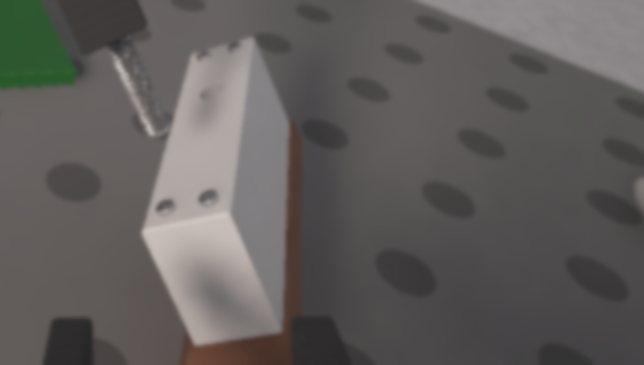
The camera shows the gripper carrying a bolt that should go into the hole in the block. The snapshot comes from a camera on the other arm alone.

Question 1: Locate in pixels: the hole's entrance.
(211, 91)
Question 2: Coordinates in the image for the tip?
(158, 129)
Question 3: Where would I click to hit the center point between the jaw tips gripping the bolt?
(107, 23)
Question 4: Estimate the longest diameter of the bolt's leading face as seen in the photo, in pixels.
26
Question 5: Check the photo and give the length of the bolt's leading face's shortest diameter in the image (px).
12
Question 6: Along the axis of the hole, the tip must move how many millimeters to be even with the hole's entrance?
15.7 mm
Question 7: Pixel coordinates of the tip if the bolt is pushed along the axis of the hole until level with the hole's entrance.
(185, 188)
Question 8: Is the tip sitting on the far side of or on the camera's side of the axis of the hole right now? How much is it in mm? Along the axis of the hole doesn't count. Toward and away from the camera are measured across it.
37.8 mm to the camera's side
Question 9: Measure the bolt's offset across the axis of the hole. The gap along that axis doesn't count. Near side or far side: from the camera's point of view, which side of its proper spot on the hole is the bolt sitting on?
Near side
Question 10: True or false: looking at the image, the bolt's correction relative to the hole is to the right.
True
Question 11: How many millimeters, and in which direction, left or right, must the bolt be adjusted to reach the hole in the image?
15.6 mm, right
